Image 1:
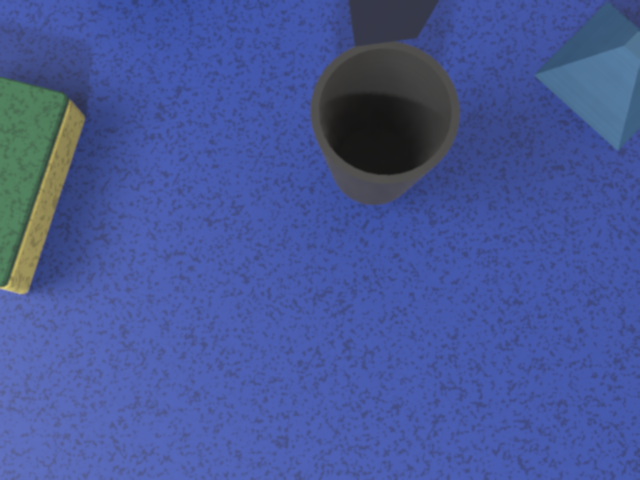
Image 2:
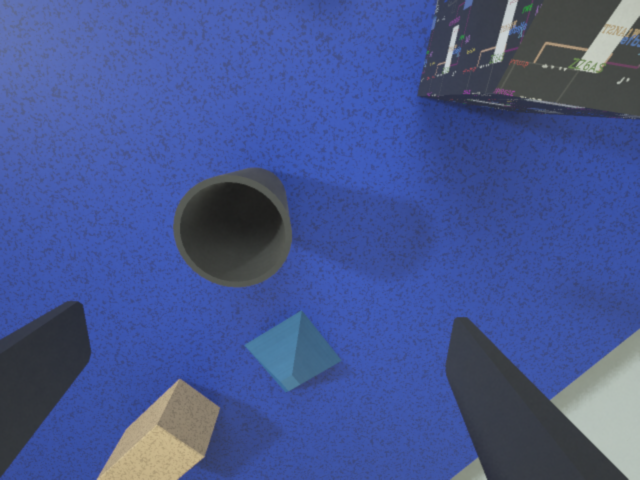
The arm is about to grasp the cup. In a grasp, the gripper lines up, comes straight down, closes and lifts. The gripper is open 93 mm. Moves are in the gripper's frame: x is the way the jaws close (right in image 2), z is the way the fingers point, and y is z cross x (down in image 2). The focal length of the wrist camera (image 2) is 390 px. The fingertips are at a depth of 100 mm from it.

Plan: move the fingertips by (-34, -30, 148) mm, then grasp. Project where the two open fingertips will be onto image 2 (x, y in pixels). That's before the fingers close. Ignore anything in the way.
(162, 142) and (321, 150)

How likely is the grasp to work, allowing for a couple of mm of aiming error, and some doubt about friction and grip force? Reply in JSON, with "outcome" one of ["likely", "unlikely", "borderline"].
{"outcome": "unlikely"}

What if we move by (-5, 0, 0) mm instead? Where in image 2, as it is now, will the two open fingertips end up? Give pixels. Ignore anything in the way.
(66, 328) and (429, 342)

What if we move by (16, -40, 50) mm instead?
(199, 148) and (468, 161)
